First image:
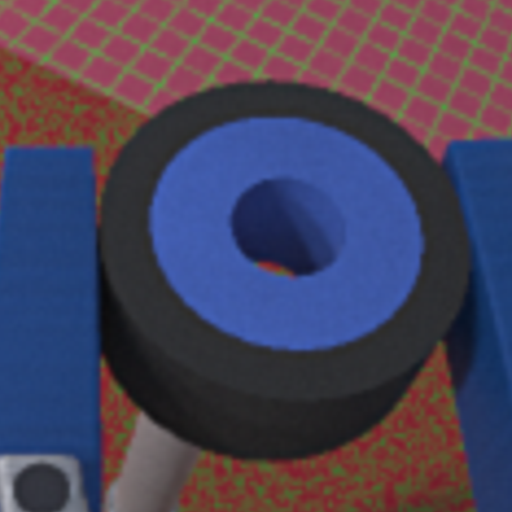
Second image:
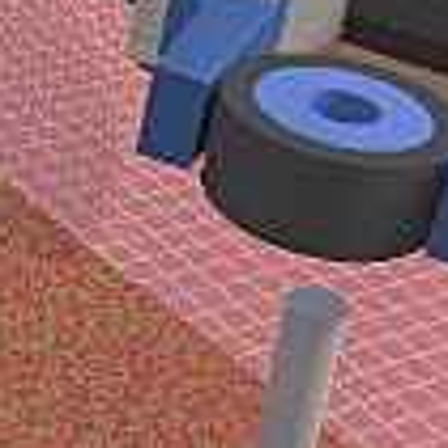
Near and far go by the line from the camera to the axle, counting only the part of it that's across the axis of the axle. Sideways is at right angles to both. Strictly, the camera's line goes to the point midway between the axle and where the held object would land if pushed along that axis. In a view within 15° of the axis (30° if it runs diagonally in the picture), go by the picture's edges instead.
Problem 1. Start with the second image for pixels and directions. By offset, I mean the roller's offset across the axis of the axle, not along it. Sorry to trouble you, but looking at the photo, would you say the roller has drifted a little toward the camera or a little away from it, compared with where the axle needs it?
away

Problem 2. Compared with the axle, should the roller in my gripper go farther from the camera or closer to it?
It should go closer to the camera.

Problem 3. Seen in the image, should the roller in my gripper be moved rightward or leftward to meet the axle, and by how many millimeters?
Rightward, 3.2 mm

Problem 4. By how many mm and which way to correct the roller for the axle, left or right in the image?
3.2 mm right

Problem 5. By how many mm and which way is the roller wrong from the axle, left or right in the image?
3.2 mm left

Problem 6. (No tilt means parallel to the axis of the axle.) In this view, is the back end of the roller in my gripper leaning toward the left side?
No
